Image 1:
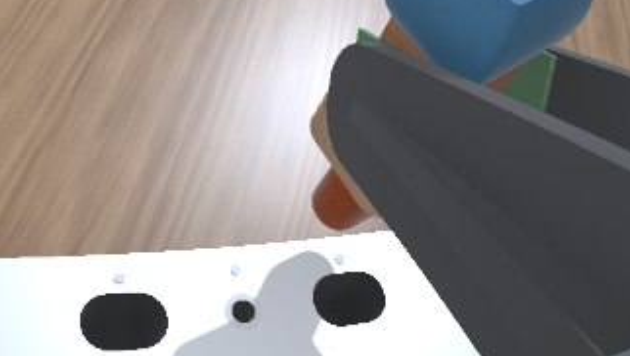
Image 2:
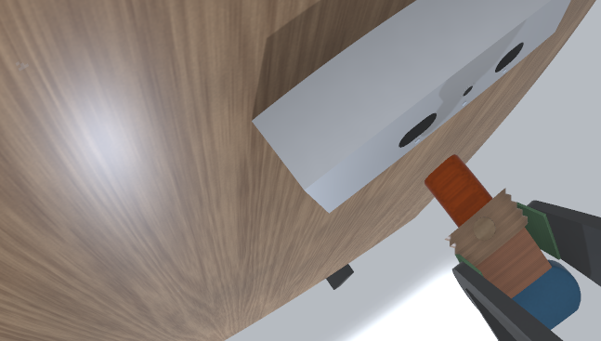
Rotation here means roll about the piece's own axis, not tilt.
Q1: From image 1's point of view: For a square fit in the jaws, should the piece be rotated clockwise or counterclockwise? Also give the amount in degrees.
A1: clockwise, 20 degrees
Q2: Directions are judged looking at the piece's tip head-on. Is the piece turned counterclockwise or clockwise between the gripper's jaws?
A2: clockwise
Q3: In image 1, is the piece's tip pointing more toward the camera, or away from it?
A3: away
